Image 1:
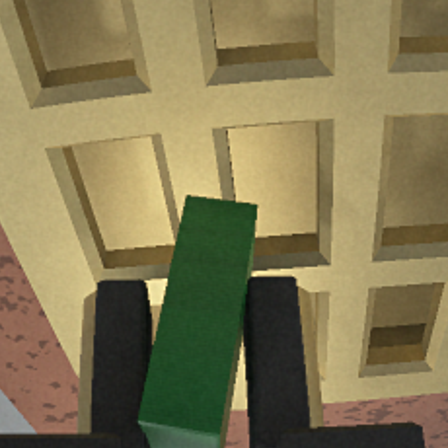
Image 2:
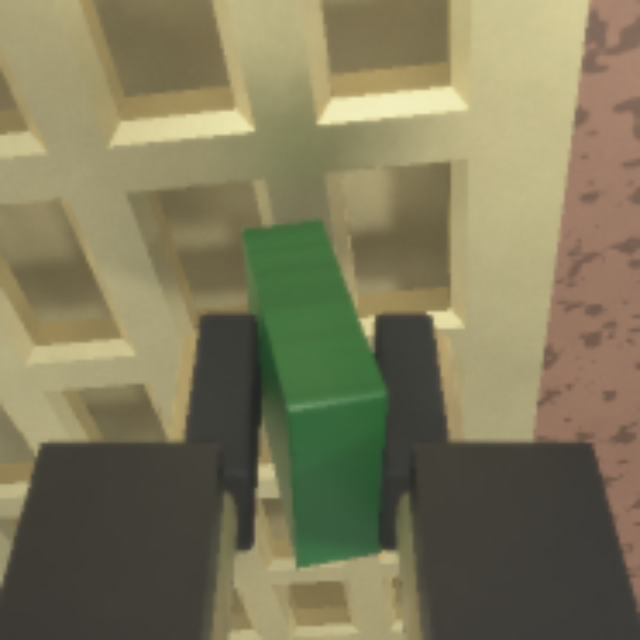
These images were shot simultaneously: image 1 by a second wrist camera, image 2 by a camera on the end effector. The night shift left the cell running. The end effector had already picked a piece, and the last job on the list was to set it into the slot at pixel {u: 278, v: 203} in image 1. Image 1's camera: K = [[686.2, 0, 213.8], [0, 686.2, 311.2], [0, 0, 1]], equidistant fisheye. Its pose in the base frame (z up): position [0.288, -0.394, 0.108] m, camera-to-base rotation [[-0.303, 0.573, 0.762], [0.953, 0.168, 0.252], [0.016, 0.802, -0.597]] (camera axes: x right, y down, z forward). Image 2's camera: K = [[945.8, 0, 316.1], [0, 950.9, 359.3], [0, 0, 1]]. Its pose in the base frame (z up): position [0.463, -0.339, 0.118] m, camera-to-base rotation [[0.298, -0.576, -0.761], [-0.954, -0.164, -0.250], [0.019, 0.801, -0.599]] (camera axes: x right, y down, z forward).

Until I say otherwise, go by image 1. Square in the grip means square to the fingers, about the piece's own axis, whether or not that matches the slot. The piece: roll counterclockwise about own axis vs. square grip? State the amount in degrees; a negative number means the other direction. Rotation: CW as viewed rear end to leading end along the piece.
+1
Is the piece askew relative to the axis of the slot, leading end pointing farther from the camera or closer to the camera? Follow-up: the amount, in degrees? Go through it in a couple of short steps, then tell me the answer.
If it were straight, the piece would be seen about 48° from end-on
It's seen about 61° from end-on
Its rear end leans 61 - 48 = 13° farther from the camera, so its leading end points closer to the camera
=> closer, 13°
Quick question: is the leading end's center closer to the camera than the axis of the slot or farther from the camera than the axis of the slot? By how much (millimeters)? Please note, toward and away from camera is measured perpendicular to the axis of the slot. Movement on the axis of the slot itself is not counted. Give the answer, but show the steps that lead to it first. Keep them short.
Image 1: leading end at (222, 242), slot at (278, 203)
Image 2: leading end at (285, 304), slot at (220, 273)
Let g be the gap along the axis, d the offset away from image 1's camera, and s the offset to the right in image 1
s ≈ -9.7 mm
In image 1 it looks 5.3 mm out along the axis: 0.7 g + 0.71 d + 0.04 s = 5.3
In image 2 it looks 3.7 mm out along the axis: 0.75 g - 0.65 d + 0.14 s = 3.7
Solving: g = 7.4 mm, d = 0.7 mm
=> farther, 0.7 mm
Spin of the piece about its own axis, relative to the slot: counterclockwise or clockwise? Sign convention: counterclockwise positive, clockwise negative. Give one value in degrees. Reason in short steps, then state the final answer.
Across its leading end, its midline runs from (190, 238) to (254, 247)
Matched to the slot, that would run from (190, 240) to (254, 245)
So it's rolled about 7° clockwise
=> -7
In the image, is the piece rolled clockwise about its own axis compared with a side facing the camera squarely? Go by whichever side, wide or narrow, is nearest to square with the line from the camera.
no
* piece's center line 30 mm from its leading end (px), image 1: (189, 421)
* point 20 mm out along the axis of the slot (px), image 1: (288, 297)
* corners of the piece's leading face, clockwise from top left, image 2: (241, 228), (321, 218), (324, 371), (254, 381)
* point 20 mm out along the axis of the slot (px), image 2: (214, 387)
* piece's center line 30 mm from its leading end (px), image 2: (330, 458)
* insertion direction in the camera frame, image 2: [-0.02, -0.80, 0.60]
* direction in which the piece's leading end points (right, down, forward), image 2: [-0.20, -0.63, 0.75]
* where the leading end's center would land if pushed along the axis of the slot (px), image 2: (285, 265)
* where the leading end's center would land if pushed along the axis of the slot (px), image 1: (221, 210)
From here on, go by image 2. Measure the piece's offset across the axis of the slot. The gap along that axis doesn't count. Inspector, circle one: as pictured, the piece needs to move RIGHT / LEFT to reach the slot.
Left
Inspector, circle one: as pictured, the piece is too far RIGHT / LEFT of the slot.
Right
